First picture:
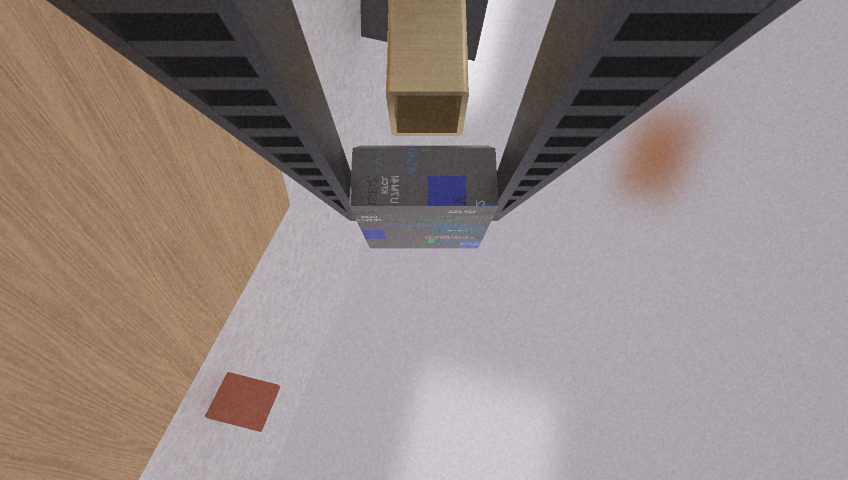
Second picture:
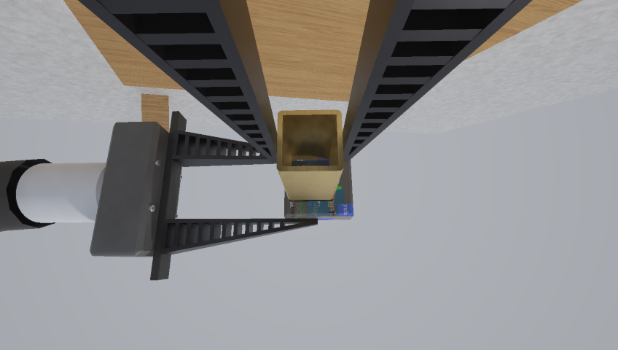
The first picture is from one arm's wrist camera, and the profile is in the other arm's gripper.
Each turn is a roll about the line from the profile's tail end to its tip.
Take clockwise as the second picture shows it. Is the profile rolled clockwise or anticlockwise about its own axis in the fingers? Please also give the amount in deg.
0.0 degrees
